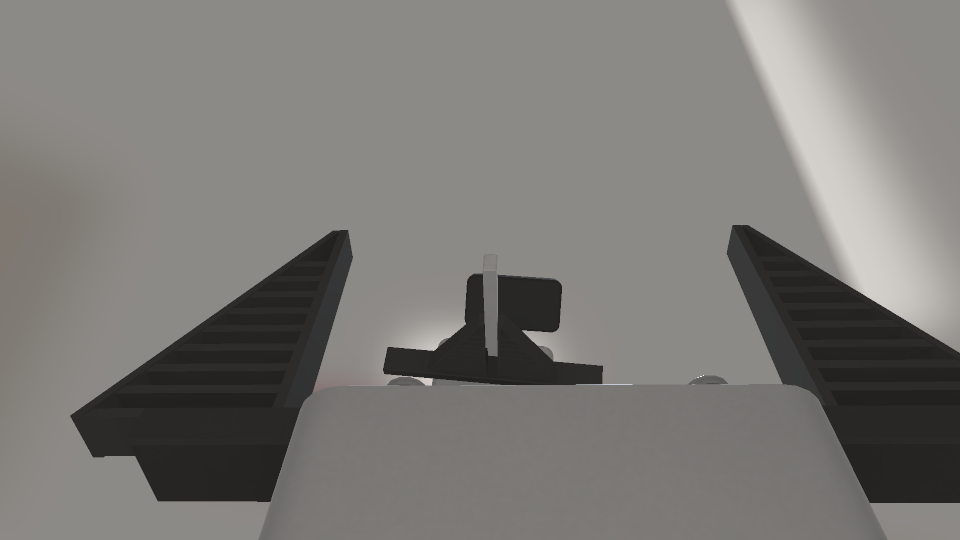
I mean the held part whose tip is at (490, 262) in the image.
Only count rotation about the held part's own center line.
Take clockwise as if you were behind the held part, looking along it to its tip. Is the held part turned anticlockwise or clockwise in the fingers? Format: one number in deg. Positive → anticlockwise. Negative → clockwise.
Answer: -3
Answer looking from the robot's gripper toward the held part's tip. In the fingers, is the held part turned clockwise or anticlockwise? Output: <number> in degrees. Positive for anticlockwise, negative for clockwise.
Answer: -3
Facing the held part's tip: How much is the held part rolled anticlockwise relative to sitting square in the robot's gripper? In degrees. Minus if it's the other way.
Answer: 3
